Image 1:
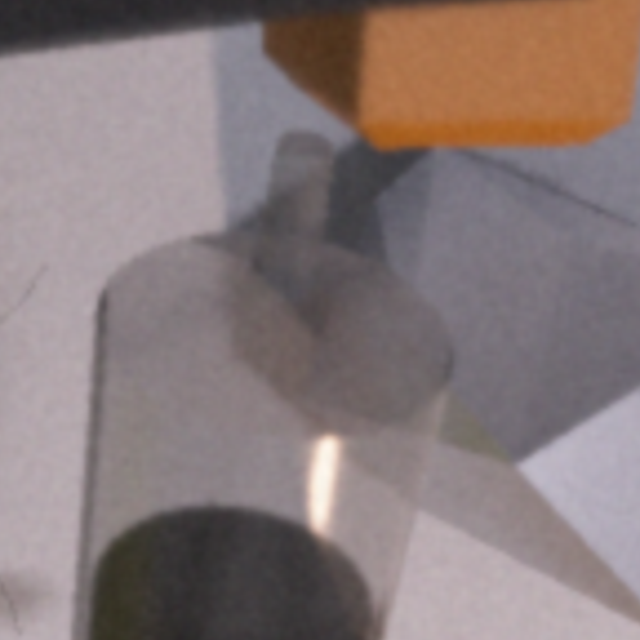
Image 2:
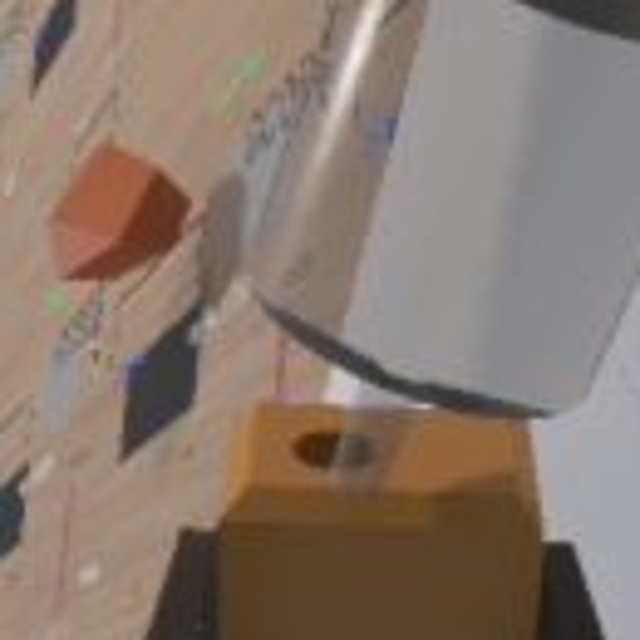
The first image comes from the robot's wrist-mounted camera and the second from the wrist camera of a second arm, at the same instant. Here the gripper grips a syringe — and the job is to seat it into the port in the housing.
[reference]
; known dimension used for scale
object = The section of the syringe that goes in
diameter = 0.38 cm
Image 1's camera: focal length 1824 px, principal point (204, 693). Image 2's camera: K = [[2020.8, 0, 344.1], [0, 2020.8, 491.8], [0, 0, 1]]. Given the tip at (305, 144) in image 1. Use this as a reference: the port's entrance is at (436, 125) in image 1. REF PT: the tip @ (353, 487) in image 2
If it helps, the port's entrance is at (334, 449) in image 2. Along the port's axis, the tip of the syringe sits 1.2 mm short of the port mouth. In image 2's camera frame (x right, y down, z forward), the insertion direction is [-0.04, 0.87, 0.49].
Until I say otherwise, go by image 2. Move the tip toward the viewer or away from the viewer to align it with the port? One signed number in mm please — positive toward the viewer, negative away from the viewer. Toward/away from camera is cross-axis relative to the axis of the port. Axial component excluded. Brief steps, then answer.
Image 2: tip at (353, 487), port at (334, 449)
Image 1: tip at (305, 144), port at (436, 125)
Let g be the gap along the axis, d the offset away from image 2's camera, and s the offset to the right in image 2
s ≈ 1.2 mm
In image 2 it looks -2.2 mm out along the axis: 0.88 g + 0.47 d = -2.2
In image 1 it looks -6.9 mm across the axis (right is positive): 0.94 d - 0.35 s = -6.9
Solving: g = 1.2 mm, d = -6.9 mm
Answer: -6.9
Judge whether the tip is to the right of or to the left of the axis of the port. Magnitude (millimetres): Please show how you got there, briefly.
Tip at (353, 487), port at (334, 449)
Gap along the axis ≈ 1.2 mm
Pushed straight in, it lands at (352, 504)
Its miss has a component of 20.1 px to the right
Scale that way ≈ 16.28 px/mm
Offset = 20.1 / 16.28 = 1.2 mm
Answer: right, 1.2 mm
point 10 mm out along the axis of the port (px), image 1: (419, 307)
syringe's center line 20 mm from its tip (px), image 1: (258, 441)
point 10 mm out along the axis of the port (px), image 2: (339, 304)
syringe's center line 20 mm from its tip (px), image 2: (470, 189)
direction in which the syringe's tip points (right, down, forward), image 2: [-0.32, 0.82, 0.48]
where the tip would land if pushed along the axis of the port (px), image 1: (307, 121)
